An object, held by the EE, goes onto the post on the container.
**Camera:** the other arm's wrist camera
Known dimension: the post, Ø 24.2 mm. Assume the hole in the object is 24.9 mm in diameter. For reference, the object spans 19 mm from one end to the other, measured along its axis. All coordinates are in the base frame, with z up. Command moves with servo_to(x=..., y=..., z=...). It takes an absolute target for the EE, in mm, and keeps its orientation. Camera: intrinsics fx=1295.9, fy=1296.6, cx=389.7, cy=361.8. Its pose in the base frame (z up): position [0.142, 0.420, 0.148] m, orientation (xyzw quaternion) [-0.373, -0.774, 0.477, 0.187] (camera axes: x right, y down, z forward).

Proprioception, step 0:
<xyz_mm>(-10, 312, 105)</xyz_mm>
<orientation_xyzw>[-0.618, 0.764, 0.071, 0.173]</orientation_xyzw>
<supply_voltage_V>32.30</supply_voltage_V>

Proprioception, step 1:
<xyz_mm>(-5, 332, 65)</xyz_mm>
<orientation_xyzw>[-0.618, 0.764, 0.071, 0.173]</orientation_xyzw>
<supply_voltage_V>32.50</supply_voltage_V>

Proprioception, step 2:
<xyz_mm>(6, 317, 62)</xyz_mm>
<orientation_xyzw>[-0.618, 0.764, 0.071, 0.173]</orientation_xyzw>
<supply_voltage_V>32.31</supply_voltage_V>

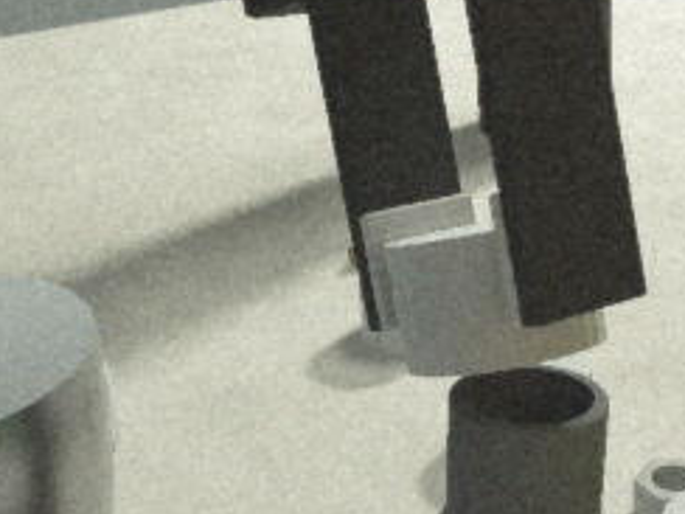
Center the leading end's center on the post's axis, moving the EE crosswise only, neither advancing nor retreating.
servo_to(x=3, y=319, z=62)
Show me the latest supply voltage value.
32.31 V
